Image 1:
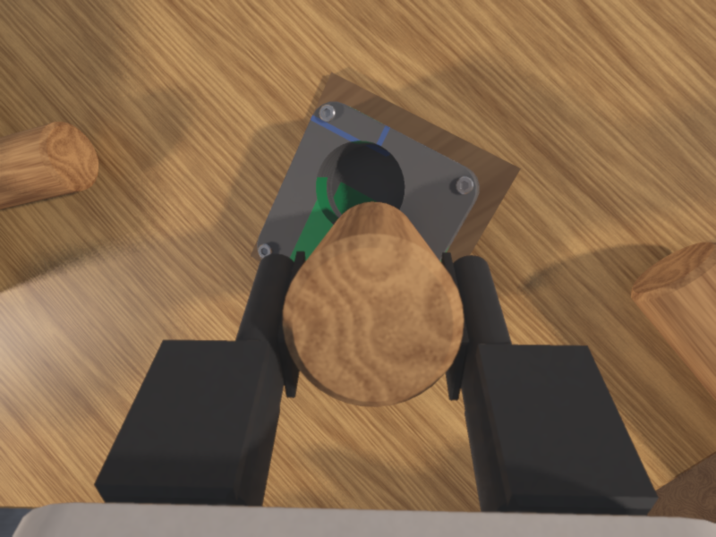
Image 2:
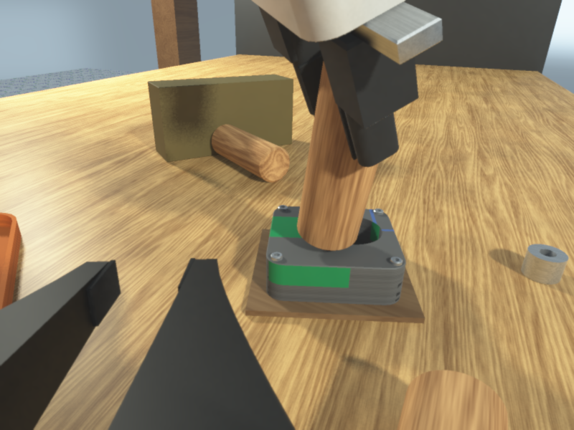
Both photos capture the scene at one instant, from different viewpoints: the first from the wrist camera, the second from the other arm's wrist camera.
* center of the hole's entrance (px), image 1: [359, 188]
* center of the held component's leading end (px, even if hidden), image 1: [373, 245]
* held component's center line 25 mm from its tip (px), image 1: [373, 257]
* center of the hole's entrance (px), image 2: [351, 229]
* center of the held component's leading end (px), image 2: [326, 231]
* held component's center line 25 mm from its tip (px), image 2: [335, 192]
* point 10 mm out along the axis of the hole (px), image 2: [353, 212]
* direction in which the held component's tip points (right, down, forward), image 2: [-0.11, 0.77, 0.63]
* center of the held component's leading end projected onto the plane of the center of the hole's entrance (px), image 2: [325, 242]
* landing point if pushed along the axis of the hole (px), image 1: [377, 243]
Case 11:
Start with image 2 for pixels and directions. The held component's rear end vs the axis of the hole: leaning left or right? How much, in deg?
7° right
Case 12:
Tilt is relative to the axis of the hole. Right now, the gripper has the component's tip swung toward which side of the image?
Left
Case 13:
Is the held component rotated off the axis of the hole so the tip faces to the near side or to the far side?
far side
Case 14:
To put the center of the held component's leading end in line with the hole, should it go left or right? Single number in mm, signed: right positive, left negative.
12.8
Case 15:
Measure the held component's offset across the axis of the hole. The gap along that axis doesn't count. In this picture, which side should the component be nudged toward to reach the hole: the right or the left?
It should be nudged toward the right.
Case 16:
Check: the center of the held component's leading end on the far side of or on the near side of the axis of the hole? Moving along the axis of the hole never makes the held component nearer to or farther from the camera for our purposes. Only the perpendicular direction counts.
near side
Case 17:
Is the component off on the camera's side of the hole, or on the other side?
the camera's side
